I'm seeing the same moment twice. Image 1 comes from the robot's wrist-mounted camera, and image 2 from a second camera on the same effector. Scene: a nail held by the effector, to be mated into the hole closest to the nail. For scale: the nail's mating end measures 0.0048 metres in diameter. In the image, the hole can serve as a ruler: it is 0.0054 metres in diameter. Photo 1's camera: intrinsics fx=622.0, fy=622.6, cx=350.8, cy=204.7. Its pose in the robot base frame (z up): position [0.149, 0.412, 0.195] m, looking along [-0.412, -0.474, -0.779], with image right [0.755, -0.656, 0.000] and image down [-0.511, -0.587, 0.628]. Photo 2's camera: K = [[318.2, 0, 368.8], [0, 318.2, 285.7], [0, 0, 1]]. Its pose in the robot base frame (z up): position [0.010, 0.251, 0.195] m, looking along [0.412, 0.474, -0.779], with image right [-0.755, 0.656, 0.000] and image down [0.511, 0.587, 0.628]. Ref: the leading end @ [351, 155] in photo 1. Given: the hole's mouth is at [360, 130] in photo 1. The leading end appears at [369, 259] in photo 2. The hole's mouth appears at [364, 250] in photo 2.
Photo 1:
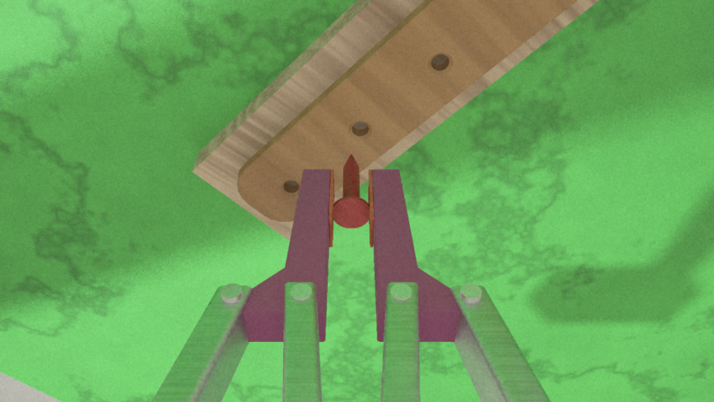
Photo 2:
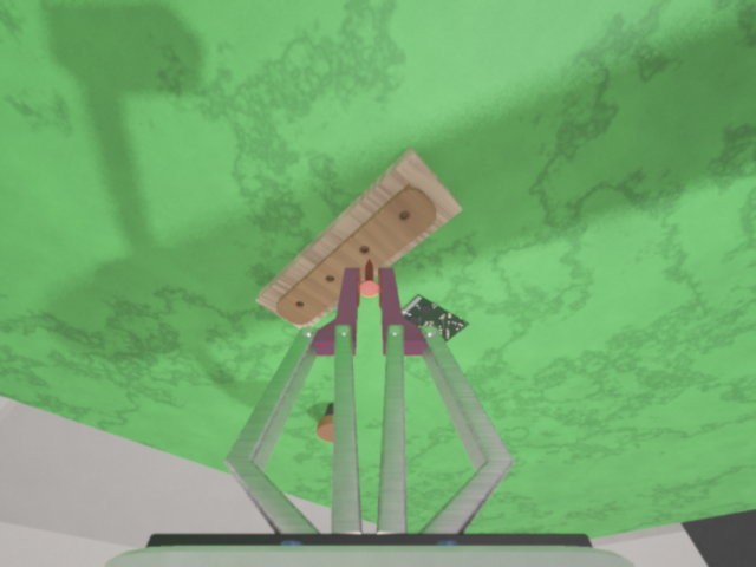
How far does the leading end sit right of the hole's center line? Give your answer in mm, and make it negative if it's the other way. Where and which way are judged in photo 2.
2.9
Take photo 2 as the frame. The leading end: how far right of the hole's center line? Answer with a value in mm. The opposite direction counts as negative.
2.9
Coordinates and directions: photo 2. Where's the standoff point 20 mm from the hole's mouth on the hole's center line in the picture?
[364, 268]
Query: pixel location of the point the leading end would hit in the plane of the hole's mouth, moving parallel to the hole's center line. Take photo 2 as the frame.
[369, 248]
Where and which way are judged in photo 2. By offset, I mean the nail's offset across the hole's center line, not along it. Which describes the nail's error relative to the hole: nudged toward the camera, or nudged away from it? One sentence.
It's nudged toward the camera.
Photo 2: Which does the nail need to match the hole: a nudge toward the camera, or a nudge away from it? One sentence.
It needs a nudge away from the camera.
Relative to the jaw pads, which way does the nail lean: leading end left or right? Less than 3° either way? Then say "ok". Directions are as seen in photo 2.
ok
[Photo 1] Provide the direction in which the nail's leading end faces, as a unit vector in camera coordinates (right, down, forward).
[0.00, -0.63, 0.78]
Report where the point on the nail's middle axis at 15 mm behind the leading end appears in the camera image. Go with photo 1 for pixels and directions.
[351, 184]
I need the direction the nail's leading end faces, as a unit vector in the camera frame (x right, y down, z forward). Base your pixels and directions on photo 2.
[0.00, -0.63, 0.78]
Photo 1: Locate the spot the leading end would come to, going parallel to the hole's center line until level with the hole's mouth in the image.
[351, 134]
